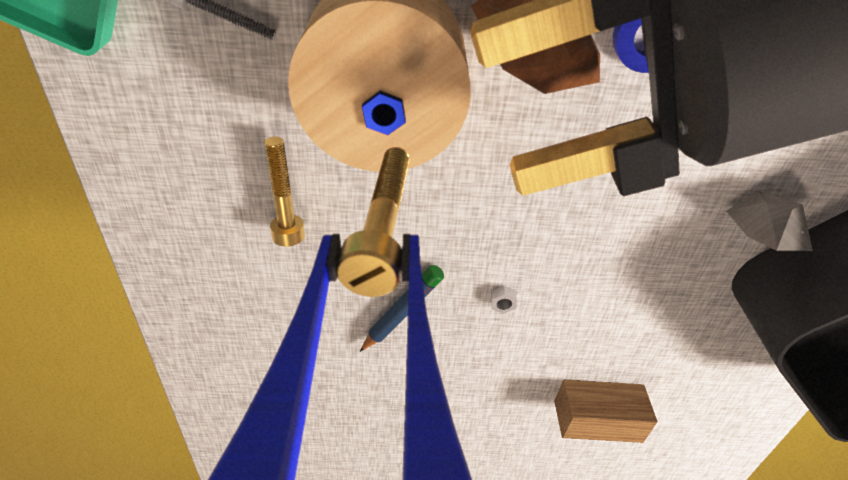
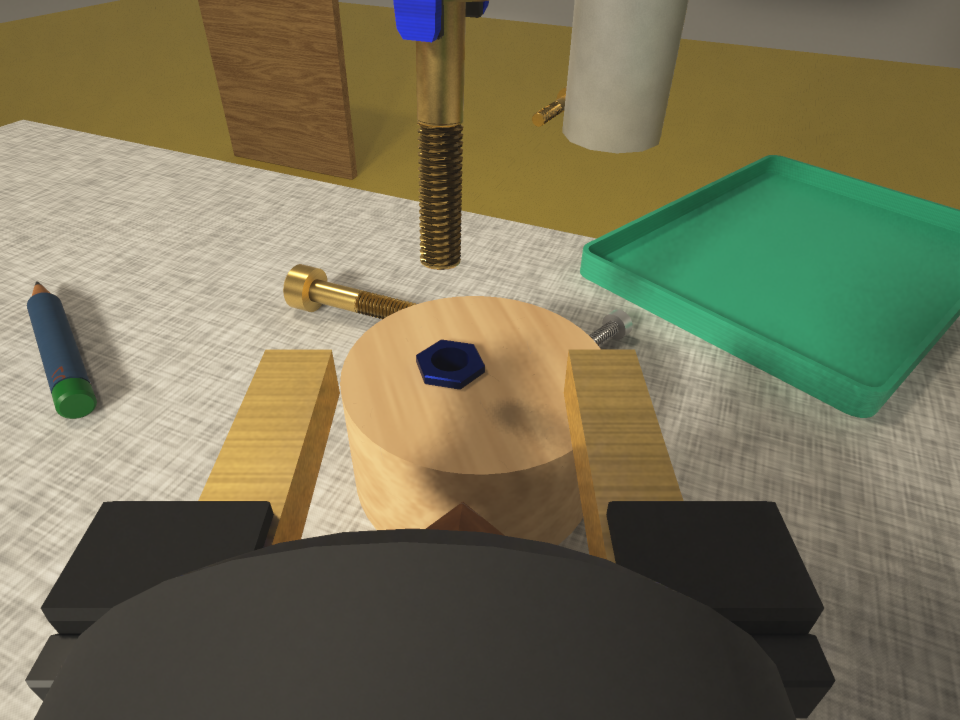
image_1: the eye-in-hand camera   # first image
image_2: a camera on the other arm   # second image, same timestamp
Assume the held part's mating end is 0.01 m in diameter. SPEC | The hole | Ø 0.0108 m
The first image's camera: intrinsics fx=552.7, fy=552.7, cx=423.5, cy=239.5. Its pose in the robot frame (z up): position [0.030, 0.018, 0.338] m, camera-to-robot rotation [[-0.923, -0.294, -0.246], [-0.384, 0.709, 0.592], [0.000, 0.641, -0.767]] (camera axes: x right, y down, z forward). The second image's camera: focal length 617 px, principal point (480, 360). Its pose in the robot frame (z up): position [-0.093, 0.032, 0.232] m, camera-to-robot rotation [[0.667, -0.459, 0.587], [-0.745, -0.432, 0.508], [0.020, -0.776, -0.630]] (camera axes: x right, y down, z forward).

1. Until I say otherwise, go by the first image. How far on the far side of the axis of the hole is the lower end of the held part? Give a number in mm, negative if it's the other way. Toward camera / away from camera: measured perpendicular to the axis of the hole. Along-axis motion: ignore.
-1.5
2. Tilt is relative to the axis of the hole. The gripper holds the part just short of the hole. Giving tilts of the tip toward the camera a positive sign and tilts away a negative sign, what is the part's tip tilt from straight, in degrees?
+2°
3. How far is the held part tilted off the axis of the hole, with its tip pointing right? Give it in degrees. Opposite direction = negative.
5
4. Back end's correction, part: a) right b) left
a
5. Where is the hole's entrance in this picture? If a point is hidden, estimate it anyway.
(383, 115)
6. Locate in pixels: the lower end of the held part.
(396, 157)
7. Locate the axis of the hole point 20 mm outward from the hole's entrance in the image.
(381, 138)
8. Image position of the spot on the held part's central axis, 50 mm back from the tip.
(375, 244)
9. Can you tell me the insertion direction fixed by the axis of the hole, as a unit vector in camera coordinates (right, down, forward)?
[0.00, -0.64, 0.77]
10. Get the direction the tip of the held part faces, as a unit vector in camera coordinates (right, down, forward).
[0.10, -0.65, 0.75]
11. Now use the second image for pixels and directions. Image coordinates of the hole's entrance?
(450, 359)
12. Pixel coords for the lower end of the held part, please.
(440, 261)
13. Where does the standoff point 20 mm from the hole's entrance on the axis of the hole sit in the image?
(449, 299)
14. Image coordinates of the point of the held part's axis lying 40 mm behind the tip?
(440, 79)
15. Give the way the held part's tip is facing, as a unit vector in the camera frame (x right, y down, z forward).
[-0.04, 0.83, 0.55]
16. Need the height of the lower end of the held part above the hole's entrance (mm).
35.3 mm
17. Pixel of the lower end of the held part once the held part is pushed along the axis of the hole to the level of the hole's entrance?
(443, 374)
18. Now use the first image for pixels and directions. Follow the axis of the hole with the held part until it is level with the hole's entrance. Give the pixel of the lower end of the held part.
(400, 113)
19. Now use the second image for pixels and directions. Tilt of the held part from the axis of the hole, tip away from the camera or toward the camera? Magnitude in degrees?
Toward, 6 degrees
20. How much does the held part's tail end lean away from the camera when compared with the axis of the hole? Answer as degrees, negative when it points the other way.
6
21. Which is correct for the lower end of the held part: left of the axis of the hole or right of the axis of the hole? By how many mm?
Left, 2.1 mm
